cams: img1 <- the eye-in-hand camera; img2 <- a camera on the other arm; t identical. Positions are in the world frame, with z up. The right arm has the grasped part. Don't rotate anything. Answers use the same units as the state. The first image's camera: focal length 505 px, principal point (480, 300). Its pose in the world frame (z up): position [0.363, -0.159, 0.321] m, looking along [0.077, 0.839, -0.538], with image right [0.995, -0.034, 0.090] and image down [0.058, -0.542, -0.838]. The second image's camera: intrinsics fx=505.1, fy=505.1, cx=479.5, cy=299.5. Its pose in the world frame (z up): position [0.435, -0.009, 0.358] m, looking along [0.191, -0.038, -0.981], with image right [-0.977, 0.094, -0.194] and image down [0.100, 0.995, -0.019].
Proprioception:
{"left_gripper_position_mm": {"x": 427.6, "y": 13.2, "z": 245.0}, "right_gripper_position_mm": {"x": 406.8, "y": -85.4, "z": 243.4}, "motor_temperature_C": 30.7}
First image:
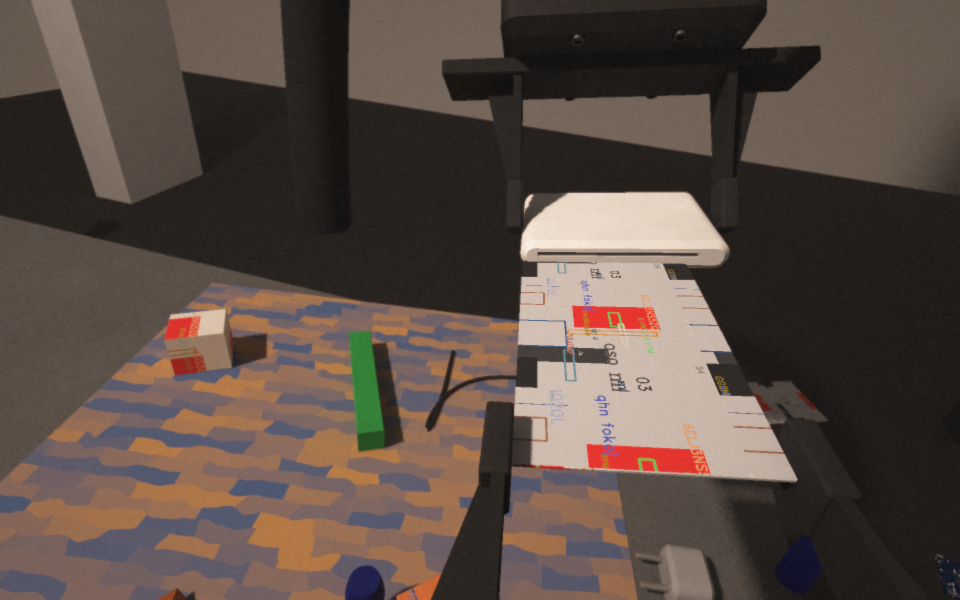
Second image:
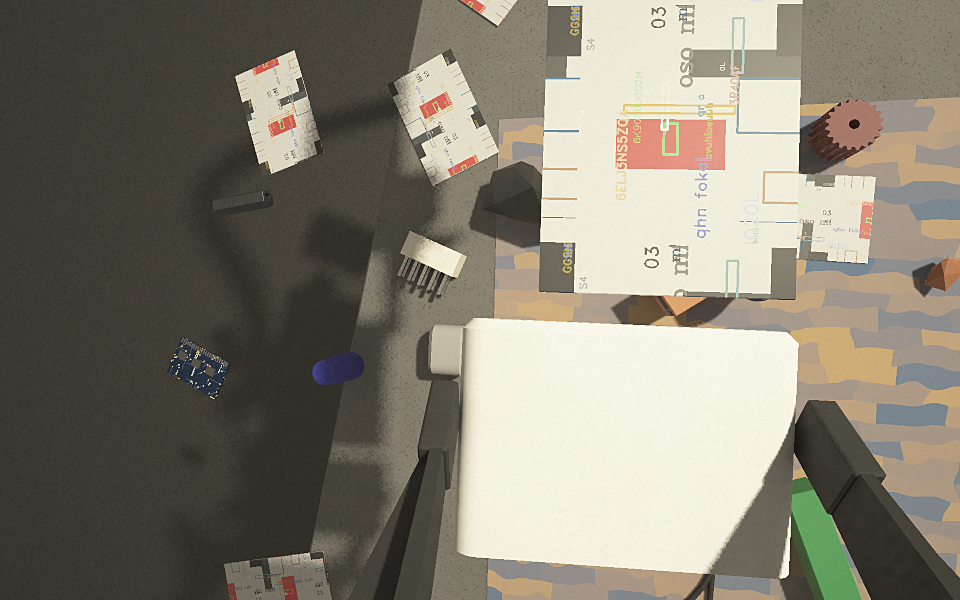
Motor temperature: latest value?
30.7 C
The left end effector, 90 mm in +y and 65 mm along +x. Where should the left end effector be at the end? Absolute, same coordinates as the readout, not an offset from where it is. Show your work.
Now at {"x": 427.6, "y": 13.2, "z": 245.0}
Move by {"x": 65.0, "y": 90.0, "z": 0.0}
x: 427.6 + 65.0 = 492.6
y: 13.2 + 90.0 = 103.2
z: 245.0 + 0.0 = 245.0
Answer: {"x": 492.6, "y": 103.2, "z": 245.0}
